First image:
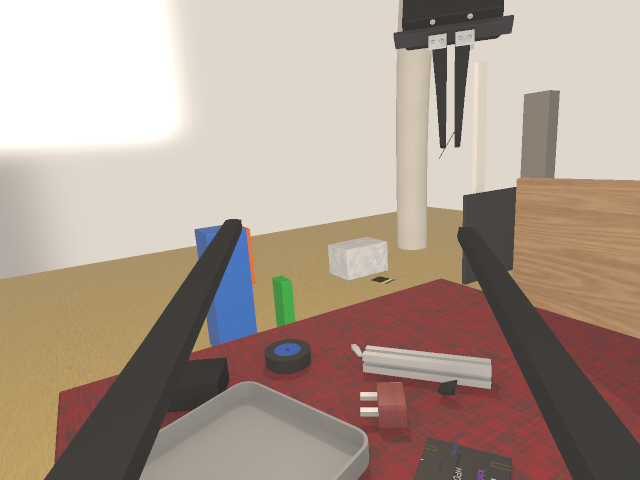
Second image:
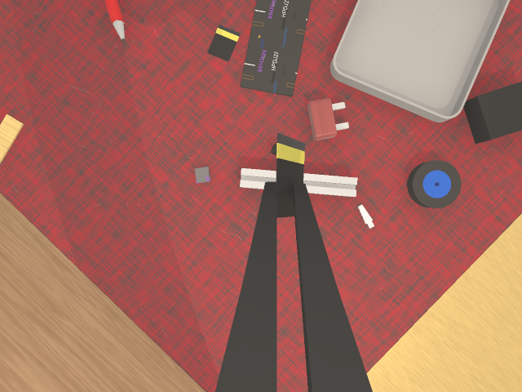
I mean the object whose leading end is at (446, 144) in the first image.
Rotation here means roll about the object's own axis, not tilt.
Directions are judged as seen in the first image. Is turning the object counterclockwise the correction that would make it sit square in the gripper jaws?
Yes
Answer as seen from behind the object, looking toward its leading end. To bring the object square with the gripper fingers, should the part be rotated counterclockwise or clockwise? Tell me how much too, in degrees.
30 degrees clockwise
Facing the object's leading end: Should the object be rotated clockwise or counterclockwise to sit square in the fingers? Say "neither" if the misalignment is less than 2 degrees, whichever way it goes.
Counterclockwise
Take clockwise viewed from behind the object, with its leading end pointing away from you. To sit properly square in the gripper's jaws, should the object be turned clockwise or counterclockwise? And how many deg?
30 degrees clockwise
